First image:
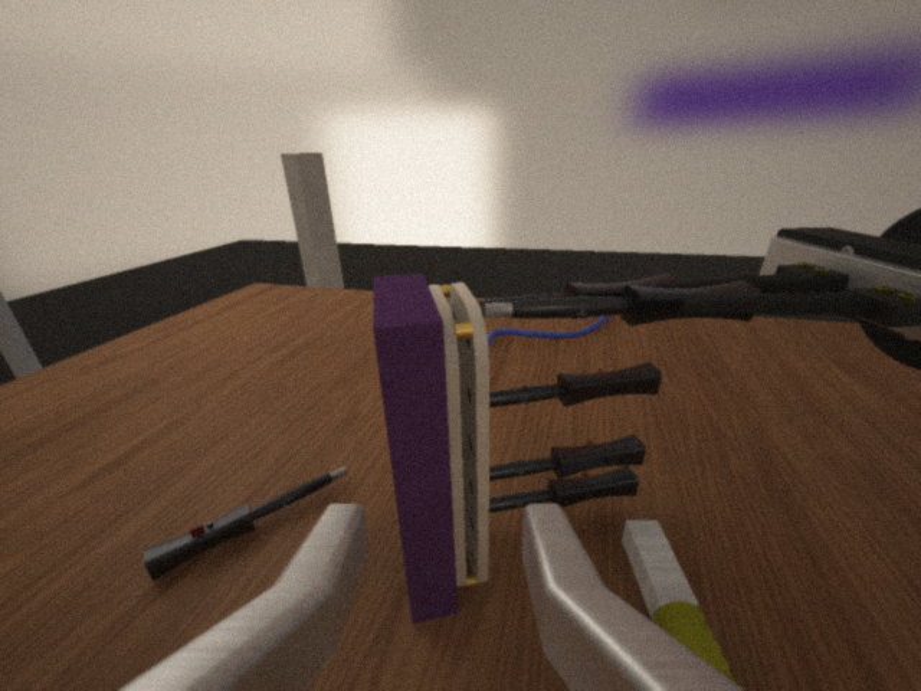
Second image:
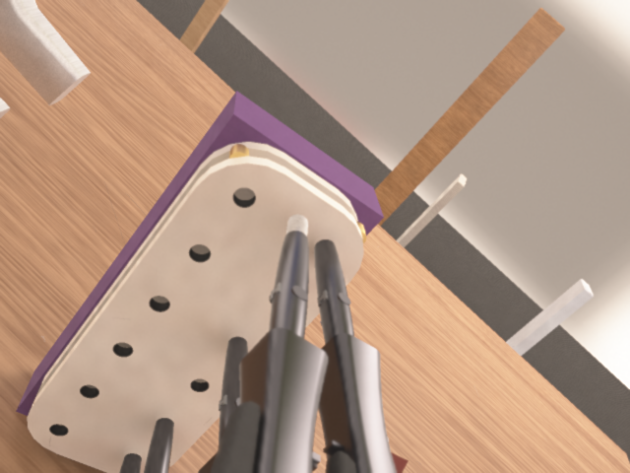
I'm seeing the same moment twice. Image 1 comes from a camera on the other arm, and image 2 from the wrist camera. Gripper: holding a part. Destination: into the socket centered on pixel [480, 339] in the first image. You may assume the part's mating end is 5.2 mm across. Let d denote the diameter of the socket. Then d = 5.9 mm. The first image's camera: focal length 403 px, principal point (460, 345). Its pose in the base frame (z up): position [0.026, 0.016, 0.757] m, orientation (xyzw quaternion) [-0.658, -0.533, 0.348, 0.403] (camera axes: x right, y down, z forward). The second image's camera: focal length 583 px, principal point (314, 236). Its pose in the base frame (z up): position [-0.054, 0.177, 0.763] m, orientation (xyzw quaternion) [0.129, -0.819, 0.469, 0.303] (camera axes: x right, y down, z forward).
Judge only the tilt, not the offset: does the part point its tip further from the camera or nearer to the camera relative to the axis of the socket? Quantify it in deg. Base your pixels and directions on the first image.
5 deg further

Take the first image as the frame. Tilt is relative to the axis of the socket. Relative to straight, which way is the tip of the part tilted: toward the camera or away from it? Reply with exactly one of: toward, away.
away

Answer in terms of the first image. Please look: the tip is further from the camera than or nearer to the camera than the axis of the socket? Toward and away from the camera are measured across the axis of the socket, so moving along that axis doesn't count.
further

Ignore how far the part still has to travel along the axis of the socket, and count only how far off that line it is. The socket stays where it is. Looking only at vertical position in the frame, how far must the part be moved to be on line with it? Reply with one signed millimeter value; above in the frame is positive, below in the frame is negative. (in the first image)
-9.4 mm

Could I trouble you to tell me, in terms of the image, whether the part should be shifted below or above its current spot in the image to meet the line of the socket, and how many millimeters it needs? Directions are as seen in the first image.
Below, 9.4 mm
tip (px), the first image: (485, 311)
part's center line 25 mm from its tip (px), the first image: (554, 308)
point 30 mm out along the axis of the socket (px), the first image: (566, 329)
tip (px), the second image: (297, 223)
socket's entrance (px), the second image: (244, 197)
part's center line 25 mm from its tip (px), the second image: (292, 276)
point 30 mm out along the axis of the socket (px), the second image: (240, 264)
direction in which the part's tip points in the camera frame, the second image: [0.02, -0.49, 0.87]
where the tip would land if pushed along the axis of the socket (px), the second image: (297, 213)
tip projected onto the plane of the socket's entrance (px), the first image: (471, 312)

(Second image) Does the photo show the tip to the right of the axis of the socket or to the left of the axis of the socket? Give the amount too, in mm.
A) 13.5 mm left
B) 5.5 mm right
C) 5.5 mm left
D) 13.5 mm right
D

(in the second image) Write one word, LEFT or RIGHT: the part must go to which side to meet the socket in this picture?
LEFT
